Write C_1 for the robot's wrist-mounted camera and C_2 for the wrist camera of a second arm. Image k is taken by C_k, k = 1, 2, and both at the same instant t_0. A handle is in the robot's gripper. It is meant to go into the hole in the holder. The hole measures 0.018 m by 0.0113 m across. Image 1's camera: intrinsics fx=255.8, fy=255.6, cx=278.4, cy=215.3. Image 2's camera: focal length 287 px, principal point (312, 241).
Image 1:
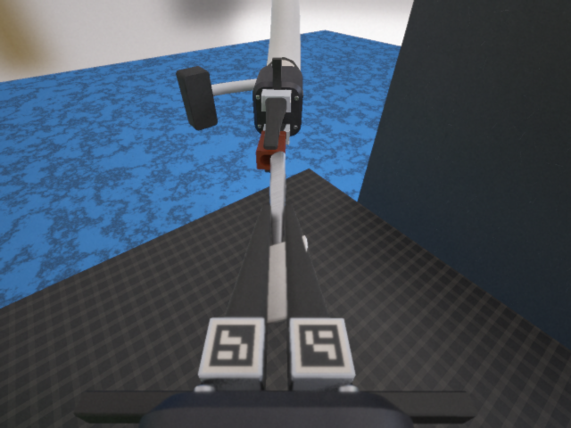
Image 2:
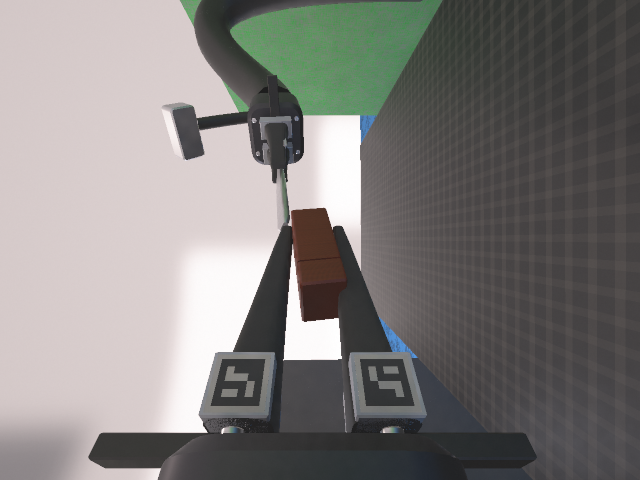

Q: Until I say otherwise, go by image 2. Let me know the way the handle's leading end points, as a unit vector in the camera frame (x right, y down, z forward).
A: [0.12, 0.59, -0.80]
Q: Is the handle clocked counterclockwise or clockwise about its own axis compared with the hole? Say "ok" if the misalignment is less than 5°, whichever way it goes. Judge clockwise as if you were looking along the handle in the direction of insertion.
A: counterclockwise
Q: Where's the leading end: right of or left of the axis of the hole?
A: left
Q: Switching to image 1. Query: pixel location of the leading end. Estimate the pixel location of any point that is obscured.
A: (277, 153)
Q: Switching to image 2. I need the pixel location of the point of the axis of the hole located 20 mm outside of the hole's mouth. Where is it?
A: (304, 207)
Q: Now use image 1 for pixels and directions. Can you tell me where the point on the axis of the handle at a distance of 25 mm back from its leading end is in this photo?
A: (277, 169)
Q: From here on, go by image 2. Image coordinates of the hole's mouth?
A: (308, 228)
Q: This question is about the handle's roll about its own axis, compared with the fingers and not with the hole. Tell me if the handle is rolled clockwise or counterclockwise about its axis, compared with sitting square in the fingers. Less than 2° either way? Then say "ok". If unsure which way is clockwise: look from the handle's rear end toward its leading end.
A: counterclockwise
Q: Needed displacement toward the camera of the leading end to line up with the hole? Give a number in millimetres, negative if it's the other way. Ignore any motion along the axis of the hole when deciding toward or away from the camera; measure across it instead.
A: 6.7
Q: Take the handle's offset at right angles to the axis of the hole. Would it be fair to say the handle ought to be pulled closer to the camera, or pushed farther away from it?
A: pulled
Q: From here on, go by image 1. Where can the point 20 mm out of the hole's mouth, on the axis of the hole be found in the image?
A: (267, 171)
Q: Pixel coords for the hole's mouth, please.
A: (270, 160)
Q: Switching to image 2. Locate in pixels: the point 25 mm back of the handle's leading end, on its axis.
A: (282, 205)
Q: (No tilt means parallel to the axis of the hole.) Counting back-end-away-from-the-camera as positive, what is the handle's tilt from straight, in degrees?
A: 3 degrees
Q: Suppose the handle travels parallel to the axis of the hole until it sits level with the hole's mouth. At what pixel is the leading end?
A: (285, 241)
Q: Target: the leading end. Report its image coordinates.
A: (284, 227)
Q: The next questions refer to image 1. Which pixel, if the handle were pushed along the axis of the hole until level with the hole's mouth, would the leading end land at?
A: (278, 147)
